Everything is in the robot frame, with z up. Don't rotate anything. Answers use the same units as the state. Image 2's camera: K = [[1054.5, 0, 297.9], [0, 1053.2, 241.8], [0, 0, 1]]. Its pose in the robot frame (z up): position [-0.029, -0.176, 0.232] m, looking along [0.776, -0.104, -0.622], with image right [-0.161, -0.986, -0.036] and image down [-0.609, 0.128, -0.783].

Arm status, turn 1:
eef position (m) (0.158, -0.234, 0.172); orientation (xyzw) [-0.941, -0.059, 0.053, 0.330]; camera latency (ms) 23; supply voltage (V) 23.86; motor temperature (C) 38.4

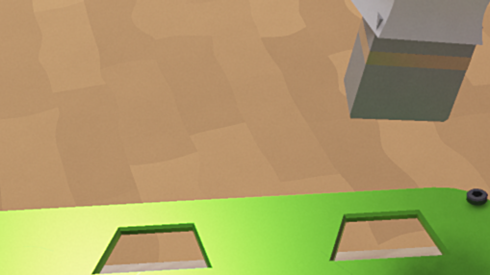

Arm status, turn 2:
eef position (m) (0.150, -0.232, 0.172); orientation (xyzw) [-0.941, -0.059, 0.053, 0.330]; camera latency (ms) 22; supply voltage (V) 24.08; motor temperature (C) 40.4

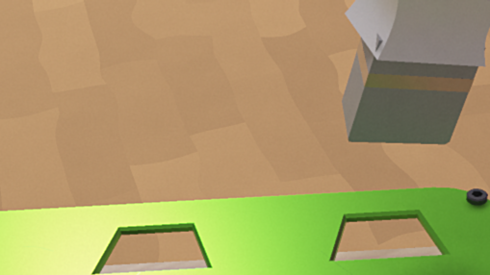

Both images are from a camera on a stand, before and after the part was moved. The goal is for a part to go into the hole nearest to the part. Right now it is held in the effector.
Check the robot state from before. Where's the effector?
(0.150, -0.232, 0.172)
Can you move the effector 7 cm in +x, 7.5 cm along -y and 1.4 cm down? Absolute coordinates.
(0.220, -0.307, 0.158)
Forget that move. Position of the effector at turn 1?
(0.158, -0.234, 0.172)
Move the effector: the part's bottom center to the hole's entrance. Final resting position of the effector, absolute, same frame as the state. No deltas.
(0.145, -0.231, 0.147)
